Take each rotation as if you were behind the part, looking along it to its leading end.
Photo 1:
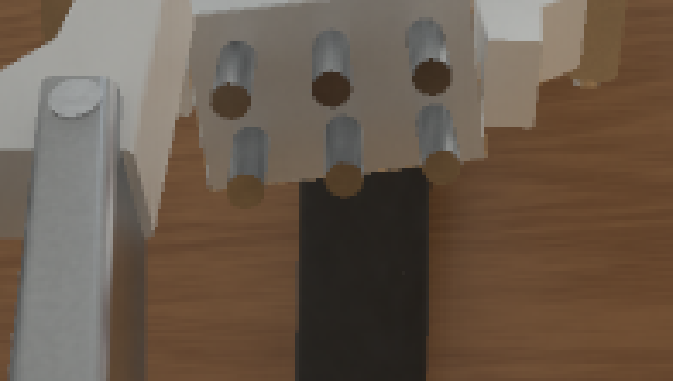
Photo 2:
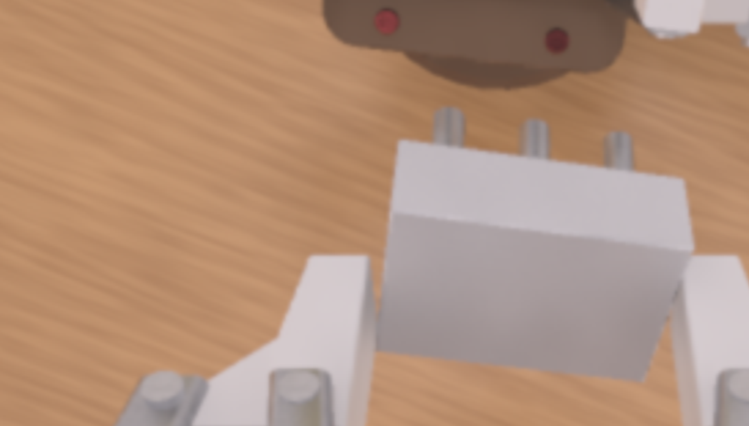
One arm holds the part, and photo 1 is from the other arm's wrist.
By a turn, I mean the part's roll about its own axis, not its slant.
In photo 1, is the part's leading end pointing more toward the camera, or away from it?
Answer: toward
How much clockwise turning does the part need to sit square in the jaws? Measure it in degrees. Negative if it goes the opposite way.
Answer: -10
